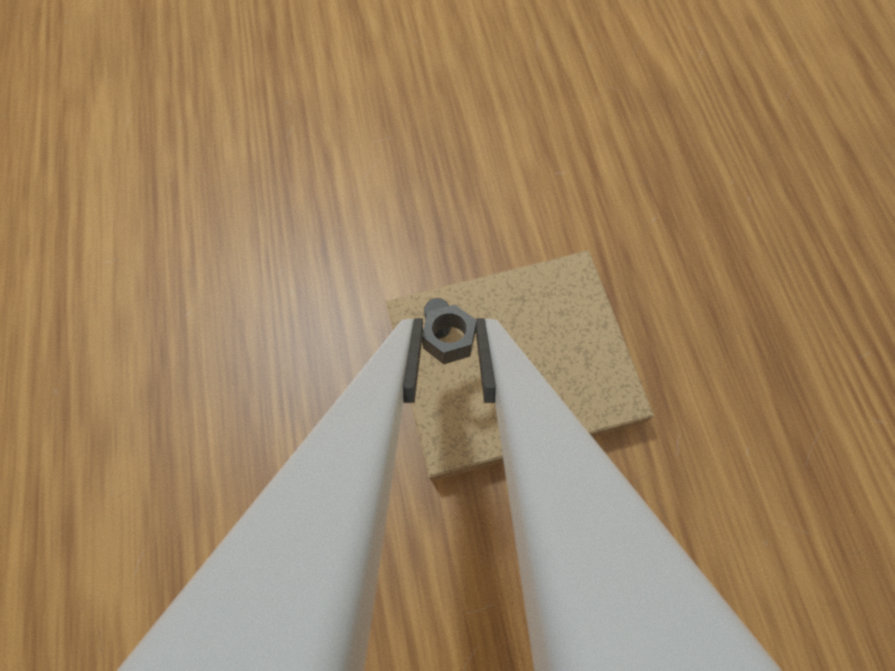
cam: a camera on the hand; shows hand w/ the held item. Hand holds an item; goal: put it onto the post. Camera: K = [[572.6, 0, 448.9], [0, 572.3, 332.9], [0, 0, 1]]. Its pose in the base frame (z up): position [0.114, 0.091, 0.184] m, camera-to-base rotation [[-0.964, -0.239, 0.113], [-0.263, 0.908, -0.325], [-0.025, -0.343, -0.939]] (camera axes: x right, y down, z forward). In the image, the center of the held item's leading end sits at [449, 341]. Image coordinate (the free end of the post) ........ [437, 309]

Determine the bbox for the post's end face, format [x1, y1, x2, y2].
[424, 297, 449, 321]
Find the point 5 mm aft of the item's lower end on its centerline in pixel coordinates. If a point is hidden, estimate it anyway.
[449, 331]
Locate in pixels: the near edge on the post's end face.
[438, 321]
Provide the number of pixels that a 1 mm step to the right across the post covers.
3.4
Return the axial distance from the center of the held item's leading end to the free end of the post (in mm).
12.2 mm
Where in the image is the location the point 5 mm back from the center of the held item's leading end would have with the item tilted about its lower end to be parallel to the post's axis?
[448, 334]
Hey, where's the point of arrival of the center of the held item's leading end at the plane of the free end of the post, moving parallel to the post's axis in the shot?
[450, 355]
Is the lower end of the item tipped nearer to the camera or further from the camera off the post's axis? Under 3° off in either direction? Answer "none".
Nearer
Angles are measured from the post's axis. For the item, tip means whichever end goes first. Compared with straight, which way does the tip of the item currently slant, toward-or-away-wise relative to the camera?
Toward the camera
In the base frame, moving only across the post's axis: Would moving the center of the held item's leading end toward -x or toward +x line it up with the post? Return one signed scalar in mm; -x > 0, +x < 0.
-7.5
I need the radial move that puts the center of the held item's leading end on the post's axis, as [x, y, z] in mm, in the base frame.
[7.5, -12.6, 0.0]
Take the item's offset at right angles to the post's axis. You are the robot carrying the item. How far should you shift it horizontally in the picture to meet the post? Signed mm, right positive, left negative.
-2.5 mm
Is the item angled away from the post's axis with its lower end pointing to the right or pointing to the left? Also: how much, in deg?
Left, 2°
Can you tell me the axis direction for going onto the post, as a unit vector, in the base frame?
[0.00, 0.00, -1.00]
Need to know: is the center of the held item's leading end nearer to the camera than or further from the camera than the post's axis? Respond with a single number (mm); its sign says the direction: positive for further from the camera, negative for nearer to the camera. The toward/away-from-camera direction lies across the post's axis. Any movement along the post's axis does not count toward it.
-14.5
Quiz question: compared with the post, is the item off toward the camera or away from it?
Toward it
